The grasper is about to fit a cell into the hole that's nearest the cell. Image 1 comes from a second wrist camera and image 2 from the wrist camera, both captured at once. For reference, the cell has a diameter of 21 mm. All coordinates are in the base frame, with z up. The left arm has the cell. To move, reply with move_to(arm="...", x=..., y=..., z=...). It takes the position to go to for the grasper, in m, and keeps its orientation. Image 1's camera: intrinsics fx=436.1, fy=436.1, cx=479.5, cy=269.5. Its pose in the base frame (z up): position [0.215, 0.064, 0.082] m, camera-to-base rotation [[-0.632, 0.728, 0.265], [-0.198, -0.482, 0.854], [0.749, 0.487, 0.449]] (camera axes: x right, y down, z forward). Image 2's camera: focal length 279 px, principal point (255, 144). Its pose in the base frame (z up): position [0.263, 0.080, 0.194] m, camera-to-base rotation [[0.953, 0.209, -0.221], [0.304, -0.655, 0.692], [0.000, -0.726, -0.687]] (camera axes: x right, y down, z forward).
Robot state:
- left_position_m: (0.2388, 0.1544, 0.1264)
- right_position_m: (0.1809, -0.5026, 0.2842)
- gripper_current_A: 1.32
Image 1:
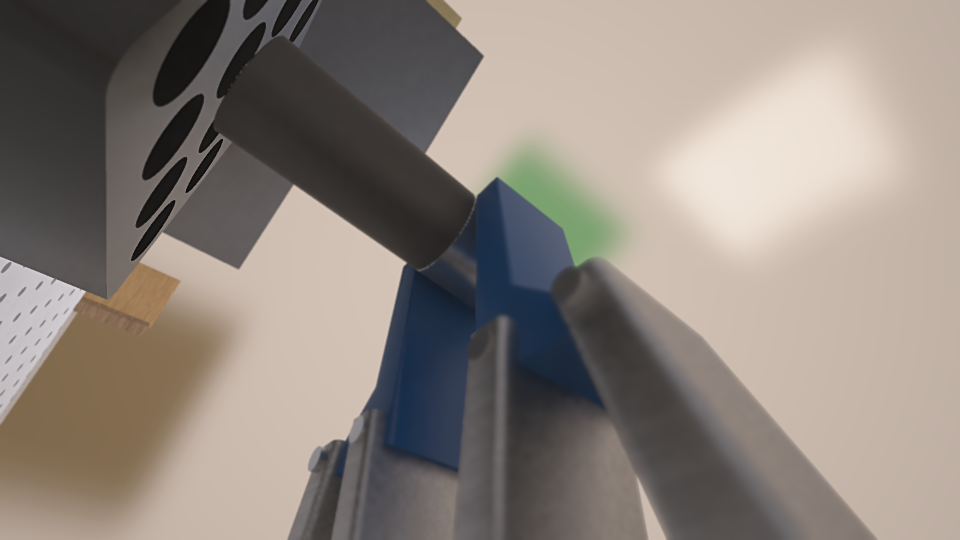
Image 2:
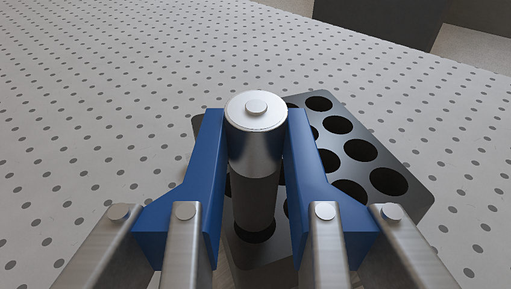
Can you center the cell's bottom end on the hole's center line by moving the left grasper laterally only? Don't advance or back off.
move_to(arm="left", x=0.2396, y=0.1537, z=0.1264)
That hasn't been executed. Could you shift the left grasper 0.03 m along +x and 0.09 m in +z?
move_to(arm="left", x=0.2688, y=0.1544, z=0.2164)
